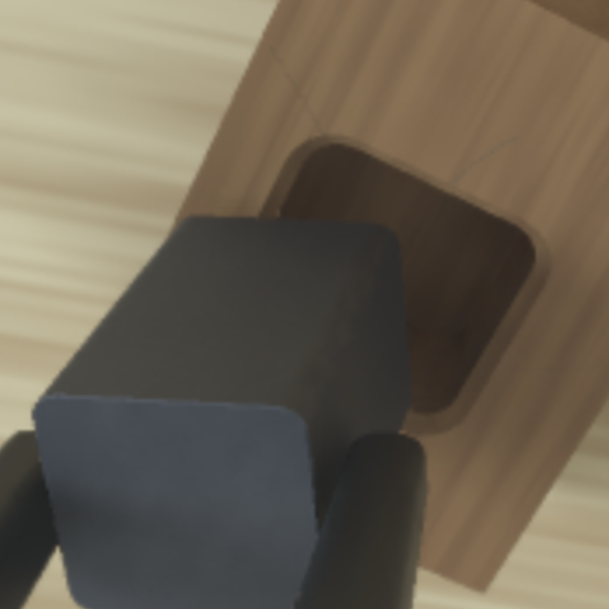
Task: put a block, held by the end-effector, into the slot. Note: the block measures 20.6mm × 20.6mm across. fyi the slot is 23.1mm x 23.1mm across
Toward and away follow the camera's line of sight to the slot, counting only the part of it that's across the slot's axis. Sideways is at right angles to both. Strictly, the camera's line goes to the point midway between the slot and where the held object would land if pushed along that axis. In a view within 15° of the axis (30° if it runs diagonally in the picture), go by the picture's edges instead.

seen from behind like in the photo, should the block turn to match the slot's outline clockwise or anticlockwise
clockwise
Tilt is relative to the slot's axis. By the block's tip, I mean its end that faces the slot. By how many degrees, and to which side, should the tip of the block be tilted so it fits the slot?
4.2° to the left
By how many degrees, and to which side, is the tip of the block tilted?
4.2° to the right
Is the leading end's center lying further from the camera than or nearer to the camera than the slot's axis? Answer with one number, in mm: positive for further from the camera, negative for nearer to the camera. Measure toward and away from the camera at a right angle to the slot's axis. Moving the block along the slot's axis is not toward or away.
4
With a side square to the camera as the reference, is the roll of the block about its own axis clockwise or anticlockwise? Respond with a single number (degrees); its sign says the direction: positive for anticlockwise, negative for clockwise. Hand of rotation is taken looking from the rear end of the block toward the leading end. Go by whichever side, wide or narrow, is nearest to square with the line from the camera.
30.2
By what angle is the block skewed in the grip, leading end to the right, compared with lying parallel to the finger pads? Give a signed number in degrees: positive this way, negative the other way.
4.2
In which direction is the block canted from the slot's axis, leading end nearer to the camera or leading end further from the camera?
Nearer
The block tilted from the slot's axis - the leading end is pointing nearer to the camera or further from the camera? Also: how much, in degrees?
3.6° nearer
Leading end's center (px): (296, 317)
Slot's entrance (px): (380, 292)
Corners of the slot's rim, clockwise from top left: (316, 137), (548, 248), (438, 434), (217, 335)
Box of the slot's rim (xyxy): [217, 137, 548, 434]
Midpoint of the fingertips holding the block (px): (221, 463)
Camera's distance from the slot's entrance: 13.7 cm
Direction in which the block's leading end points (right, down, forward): [0.08, -0.42, 0.90]
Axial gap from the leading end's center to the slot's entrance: 2 mm
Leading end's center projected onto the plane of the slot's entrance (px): (302, 304)
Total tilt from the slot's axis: 5.5°
